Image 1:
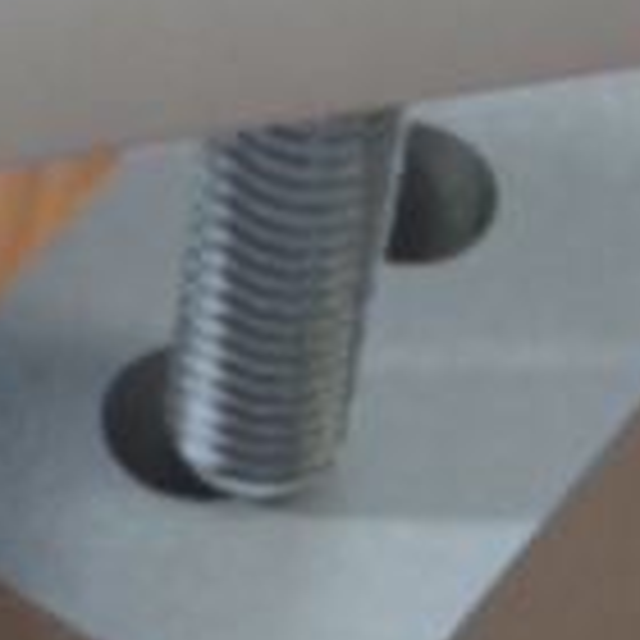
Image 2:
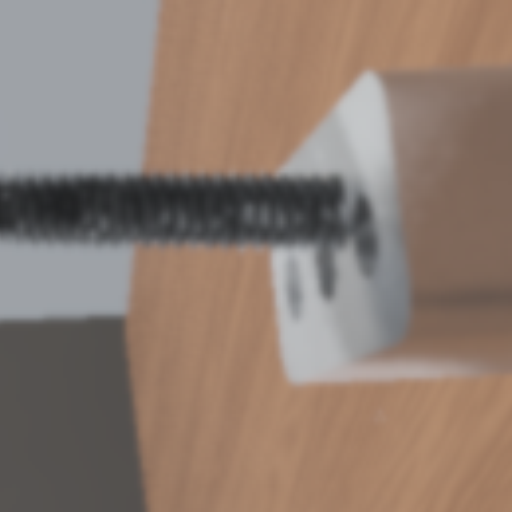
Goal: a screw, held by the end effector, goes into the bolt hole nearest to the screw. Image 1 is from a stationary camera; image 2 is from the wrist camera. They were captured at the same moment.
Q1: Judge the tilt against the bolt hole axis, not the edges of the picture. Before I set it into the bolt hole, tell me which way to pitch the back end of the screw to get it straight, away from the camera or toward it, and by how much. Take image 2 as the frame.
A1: Away from the camera by 3°
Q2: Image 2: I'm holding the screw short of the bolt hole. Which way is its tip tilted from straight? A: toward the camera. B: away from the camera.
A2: B
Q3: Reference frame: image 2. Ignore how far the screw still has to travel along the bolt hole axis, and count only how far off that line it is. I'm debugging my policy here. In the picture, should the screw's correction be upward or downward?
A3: Downward
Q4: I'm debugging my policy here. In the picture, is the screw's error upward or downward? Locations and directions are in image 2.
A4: Upward
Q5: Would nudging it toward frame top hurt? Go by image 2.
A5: Yes
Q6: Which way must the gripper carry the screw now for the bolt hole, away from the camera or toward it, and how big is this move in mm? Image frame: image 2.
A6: Toward the camera, 1.0 mm.
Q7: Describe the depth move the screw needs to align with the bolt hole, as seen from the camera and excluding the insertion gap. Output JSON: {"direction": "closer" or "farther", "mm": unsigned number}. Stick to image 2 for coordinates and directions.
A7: {"direction": "closer", "mm": 1.0}
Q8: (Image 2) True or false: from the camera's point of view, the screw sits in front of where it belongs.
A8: False
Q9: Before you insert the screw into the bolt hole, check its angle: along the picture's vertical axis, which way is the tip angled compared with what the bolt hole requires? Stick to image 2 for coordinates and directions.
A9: Down
